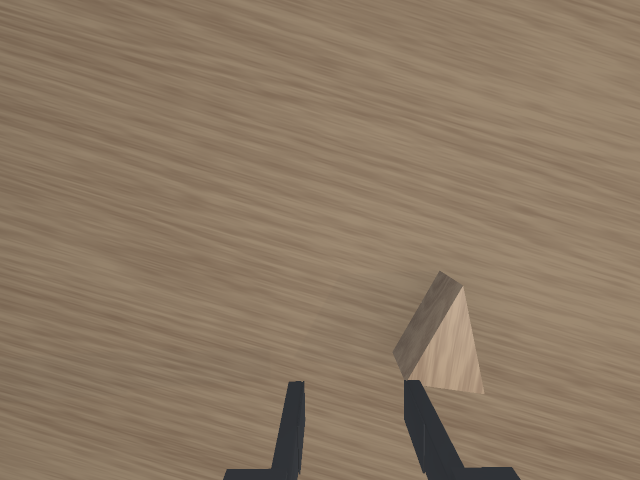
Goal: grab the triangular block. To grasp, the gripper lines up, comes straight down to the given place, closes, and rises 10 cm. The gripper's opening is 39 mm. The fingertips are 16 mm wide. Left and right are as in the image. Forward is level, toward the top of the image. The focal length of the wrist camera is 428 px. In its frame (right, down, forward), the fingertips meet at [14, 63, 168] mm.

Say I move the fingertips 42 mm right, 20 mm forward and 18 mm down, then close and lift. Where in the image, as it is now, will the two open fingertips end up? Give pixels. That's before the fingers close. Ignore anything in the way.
[403, 336] and [494, 335]

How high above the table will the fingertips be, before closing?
29 mm

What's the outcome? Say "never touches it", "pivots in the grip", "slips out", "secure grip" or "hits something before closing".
secure grip
